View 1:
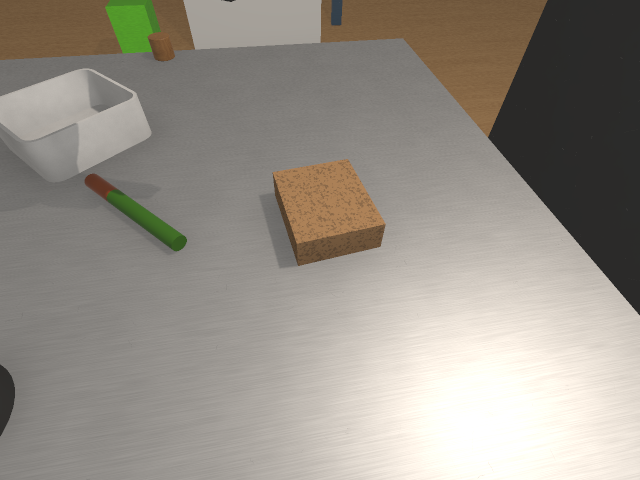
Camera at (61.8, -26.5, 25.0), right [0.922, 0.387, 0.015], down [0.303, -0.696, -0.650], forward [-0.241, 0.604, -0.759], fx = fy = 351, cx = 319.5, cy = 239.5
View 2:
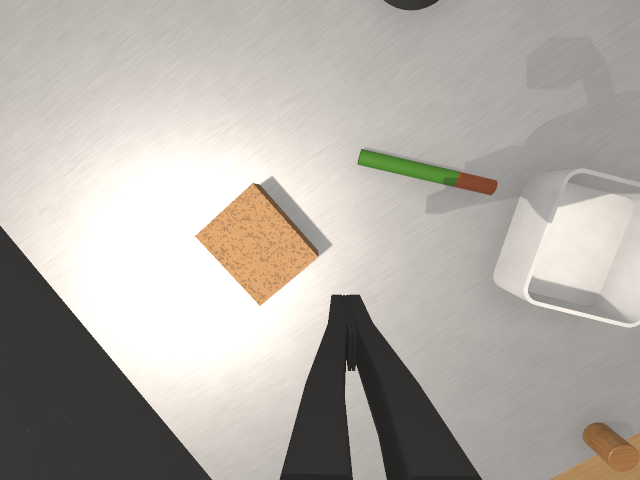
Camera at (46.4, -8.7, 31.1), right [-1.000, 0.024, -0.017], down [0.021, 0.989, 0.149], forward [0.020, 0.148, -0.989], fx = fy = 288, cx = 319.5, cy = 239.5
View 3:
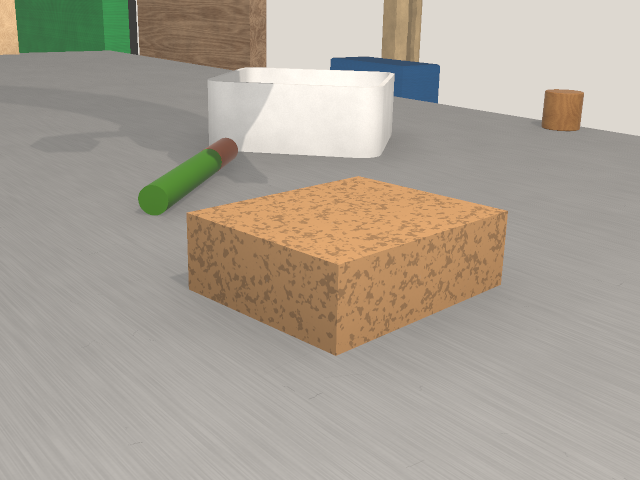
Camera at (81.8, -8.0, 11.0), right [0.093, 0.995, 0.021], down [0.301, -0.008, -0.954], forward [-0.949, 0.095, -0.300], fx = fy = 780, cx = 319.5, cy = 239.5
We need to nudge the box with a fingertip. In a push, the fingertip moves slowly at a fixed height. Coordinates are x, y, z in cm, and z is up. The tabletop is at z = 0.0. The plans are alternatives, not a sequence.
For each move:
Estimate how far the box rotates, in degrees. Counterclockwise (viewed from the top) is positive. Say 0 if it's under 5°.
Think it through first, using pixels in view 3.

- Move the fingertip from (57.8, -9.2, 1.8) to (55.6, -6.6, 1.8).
Center of mass: (349, 249)
Path: (206, 288) to (284, 265)
Looking along the push, its line passes 0.1 cm right of the center of mass.
That leaves almost no lever to turn it.
Answer: 0

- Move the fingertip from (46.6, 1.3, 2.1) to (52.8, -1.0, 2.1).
Center of mass: (349, 249)
Path: (442, 194) to (423, 232)
Looking along the push, its line passes 2.7 cm left of the center of mass.
Pushing on the left turns it clockwise.
Answer: -19

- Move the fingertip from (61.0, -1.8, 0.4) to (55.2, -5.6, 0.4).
Center of mass: (349, 249)
Path: (452, 364) to (312, 295)
Looking along the push, its line passes 2.4 cm left of the center of mass.
Pushing on the left turns it clockwise.
Answer: -27

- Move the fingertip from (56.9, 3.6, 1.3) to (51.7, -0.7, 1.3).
Center of mass: (349, 249)
Path: (574, 287) to (422, 243)
Looking along the push, its line passes 3.5 cm right of the center of mass.
Pushing on the right turns it counterclockwise.
Answer: 27

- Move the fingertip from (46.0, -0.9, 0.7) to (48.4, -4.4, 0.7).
Center of mass: (349, 249)
Path: (393, 218) to (326, 233)
Looking along the push, its line passes 4.2 cm right of the center of mass.
Pushing on the right turns it counterclockwise.
Answer: 19

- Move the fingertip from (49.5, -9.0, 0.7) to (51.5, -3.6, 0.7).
Center of mass: (349, 249)
Path: (222, 242) to (352, 255)
Looking along the push, its line passes 1.8 cm left of the center of mass.
Pushing on the left turns it clockwise.
Answer: -22

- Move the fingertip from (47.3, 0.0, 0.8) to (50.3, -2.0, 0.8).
Center of mass: (349, 249)
Path: (417, 224) to (386, 244)
The line of the push goes through the center of mass.
That leaves almost no lever to turn it.
Answer: 0

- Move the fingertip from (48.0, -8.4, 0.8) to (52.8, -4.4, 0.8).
Center of mass: (349, 249)
Path: (235, 229) to (337, 264)
The line of the push goes through the center of mass.
That leaves almost no lever to turn it.
Answer: 0
